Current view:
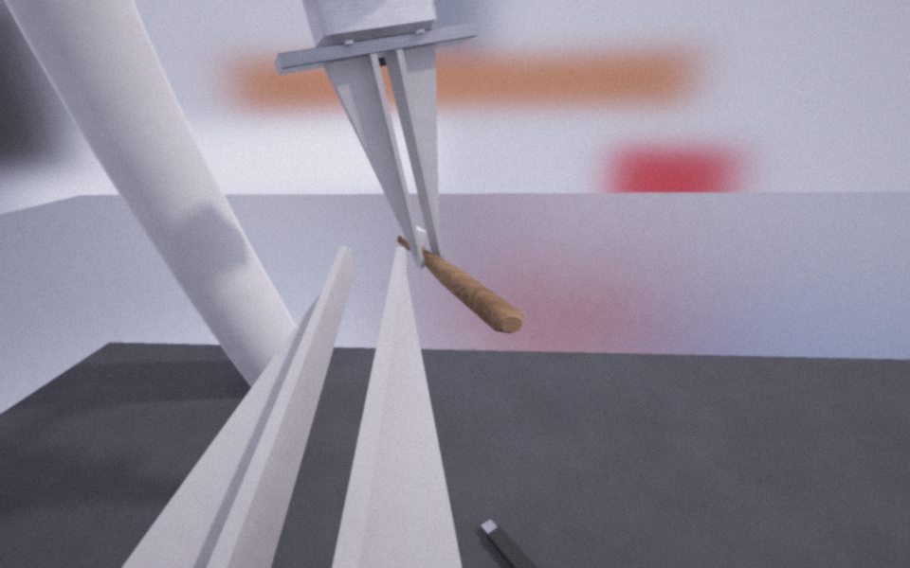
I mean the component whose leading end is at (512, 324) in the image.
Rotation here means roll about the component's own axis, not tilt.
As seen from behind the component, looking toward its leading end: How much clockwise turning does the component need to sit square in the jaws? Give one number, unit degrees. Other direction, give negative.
29
